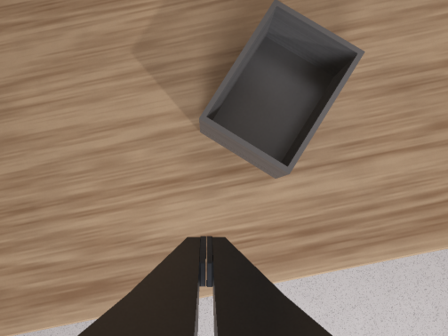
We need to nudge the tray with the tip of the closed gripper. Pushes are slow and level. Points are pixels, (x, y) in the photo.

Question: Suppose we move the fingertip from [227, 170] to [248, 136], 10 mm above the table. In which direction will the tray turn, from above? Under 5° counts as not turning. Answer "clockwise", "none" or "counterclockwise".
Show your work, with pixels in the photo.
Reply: In the photo, it goes mostly up.
The center of mass is at [273, 97]. Projected to the push's height, it's at [271, 101].
The push's line passes through the center of mass.
Pushing up, through the center of mass, slides it with almost no turn.
Answer: none
